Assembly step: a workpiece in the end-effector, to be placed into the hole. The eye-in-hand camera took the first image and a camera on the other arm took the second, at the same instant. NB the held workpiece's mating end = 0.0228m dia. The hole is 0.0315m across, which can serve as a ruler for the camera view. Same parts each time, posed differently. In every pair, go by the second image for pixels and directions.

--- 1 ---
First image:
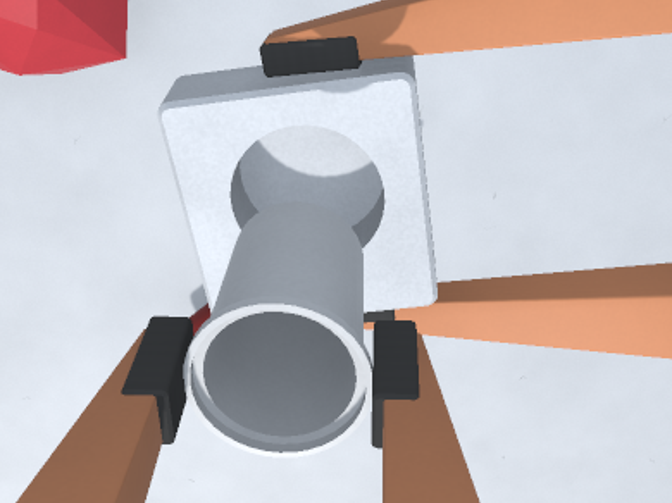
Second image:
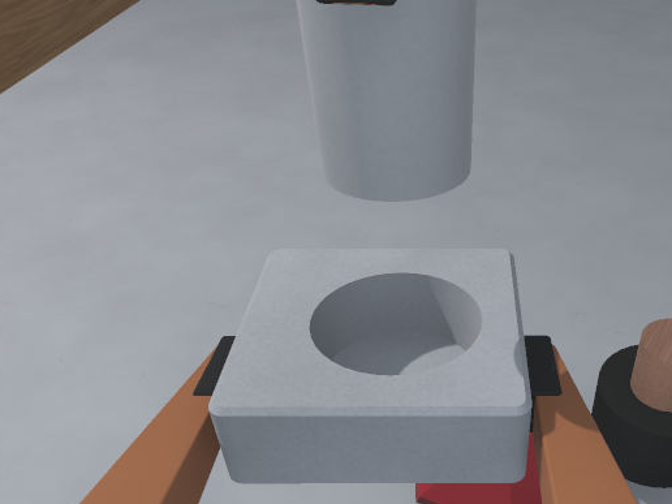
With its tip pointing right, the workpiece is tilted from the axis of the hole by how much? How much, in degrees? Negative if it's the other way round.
0
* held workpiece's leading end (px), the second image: (397, 167)
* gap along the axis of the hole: 30 mm

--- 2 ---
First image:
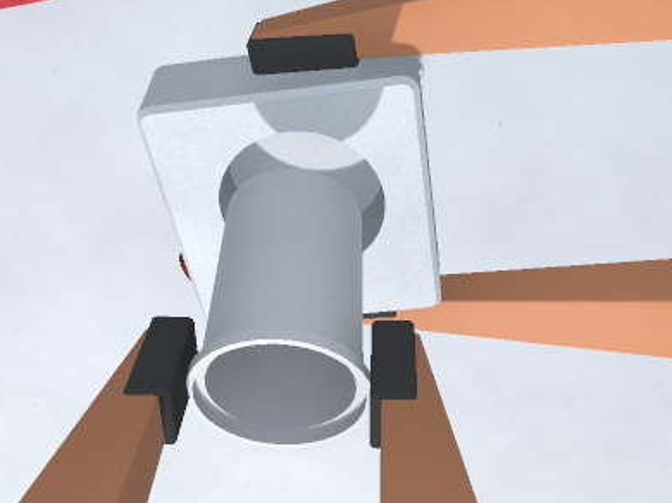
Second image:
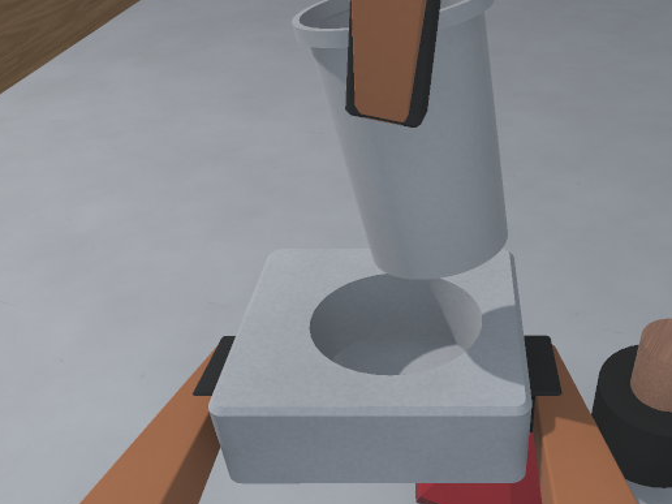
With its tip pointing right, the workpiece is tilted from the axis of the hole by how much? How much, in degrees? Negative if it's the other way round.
9
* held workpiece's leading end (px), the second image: (439, 241)
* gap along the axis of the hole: 17 mm

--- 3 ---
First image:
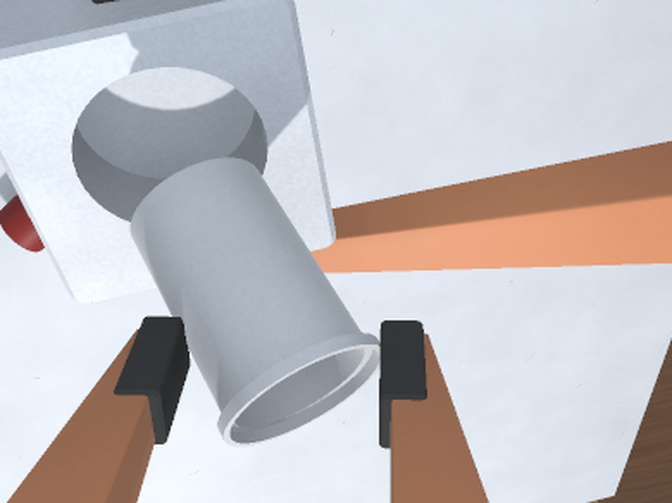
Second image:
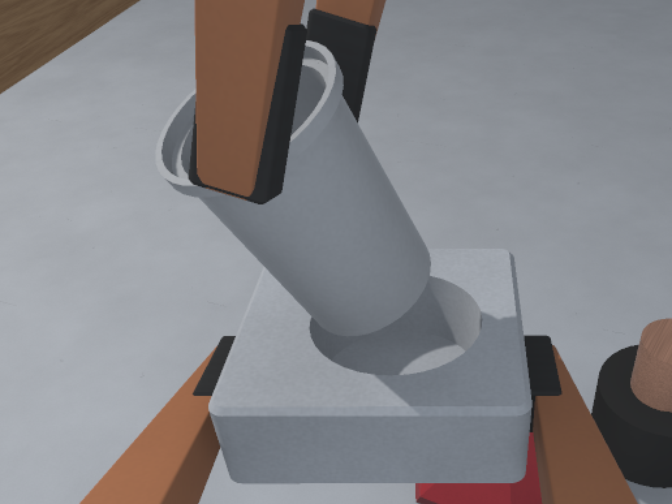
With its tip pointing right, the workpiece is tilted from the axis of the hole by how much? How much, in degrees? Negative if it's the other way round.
22
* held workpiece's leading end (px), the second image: (369, 280)
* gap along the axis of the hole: 10 mm

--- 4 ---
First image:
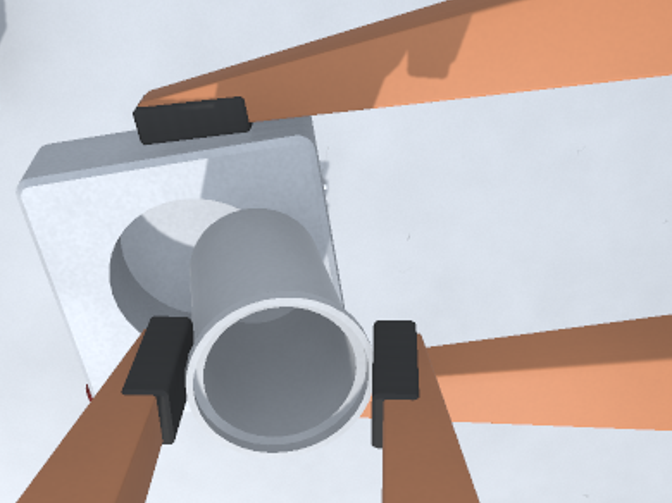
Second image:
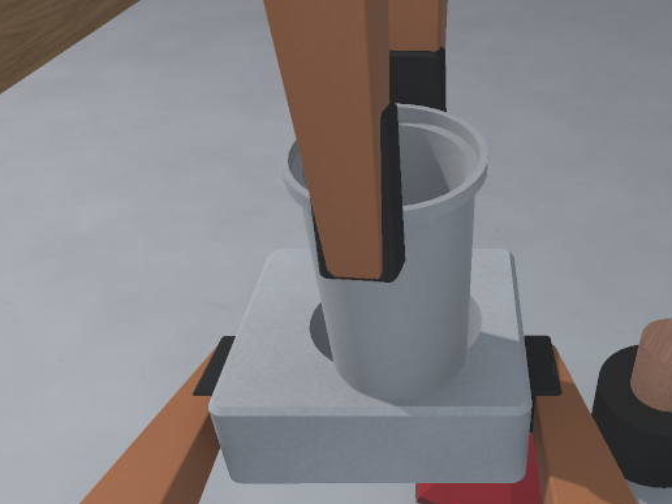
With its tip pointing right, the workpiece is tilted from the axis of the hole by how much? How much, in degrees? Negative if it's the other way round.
0
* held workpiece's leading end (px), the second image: (400, 348)
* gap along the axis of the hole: 2 mm

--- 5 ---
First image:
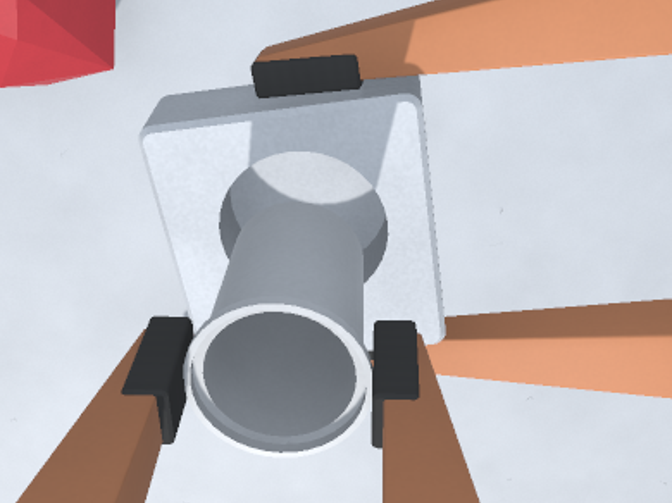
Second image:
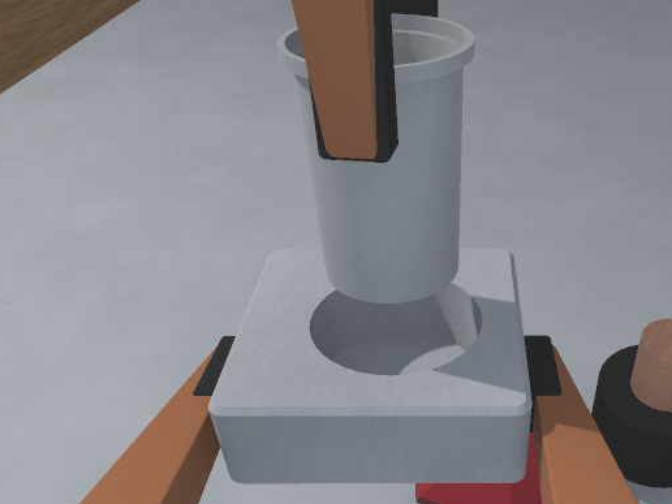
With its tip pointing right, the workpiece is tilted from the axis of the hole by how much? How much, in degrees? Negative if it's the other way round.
0
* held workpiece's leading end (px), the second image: (392, 265)
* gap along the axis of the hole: 11 mm
